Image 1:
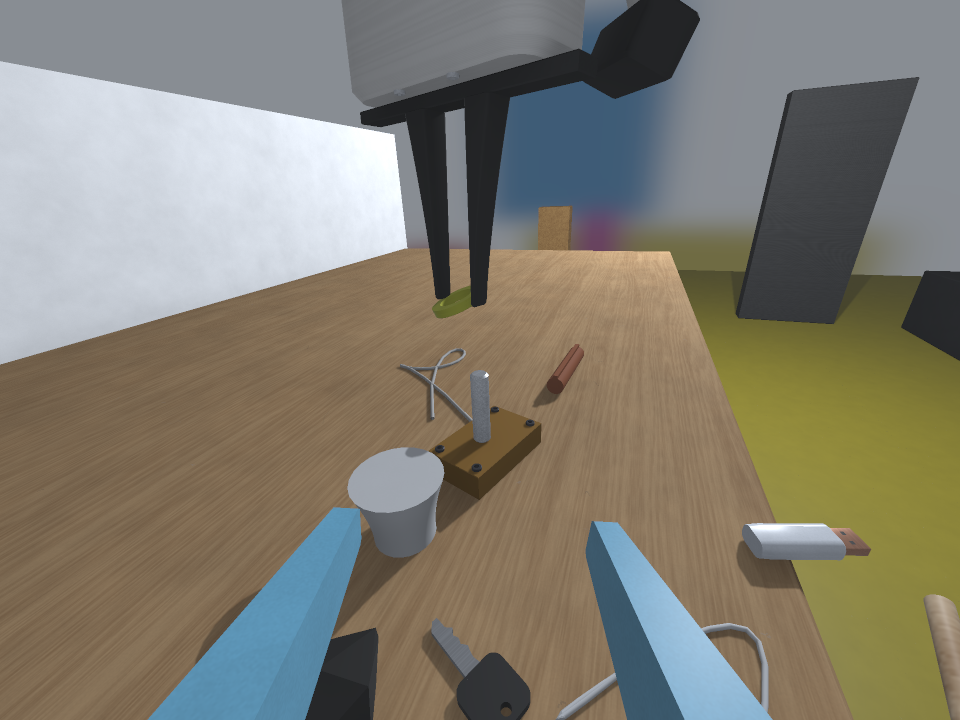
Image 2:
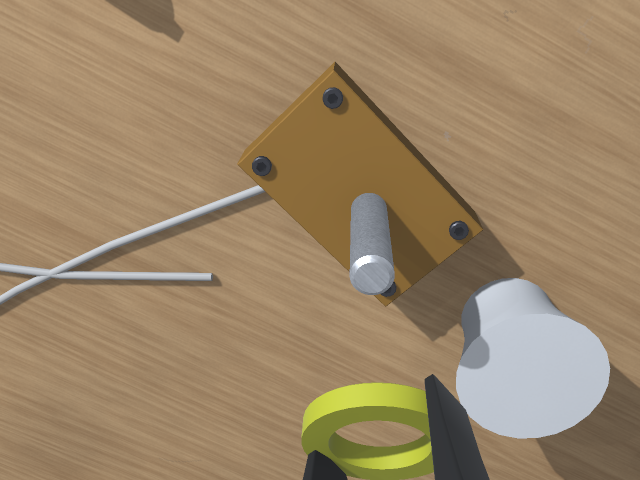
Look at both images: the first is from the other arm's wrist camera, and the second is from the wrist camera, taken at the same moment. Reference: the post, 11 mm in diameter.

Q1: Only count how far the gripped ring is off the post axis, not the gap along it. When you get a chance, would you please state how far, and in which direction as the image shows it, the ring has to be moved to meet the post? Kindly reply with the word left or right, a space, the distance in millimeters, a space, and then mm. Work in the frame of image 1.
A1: right 9 mm
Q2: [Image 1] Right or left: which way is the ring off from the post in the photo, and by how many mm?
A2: Left, 9 mm
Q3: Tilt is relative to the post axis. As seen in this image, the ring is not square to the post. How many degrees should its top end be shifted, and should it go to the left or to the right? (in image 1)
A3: 22 degrees, to the right
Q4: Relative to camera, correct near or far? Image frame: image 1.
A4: Far
